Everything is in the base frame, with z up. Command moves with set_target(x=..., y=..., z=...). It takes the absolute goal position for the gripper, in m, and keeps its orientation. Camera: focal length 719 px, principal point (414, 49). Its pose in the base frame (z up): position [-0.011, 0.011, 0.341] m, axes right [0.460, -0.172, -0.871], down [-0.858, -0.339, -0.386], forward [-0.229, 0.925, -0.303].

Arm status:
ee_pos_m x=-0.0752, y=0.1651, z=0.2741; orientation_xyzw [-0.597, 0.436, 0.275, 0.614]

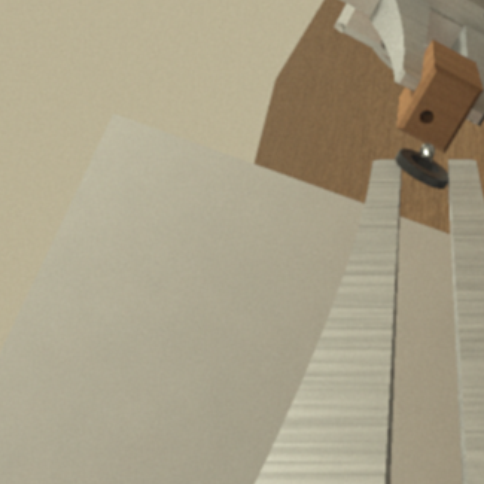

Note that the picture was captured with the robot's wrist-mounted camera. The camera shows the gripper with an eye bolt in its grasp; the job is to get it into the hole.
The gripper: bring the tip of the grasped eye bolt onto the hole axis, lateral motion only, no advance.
set_target(x=-0.0761, y=0.1650, z=0.2735)
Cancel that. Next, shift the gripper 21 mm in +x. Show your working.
Now at x=-0.0752, y=0.1651, z=0.2741
Move by x=0.0210, y=0.0000, z=0.0000
x: -0.0752 + 0.0210 = -0.0542
y: 0.1651 + 0.0000 = 0.1651
z: 0.2741 + 0.0000 = 0.2741
Answer: set_target(x=-0.0542, y=0.1651, z=0.2741)
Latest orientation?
[-0.597, 0.436, 0.275, 0.614]
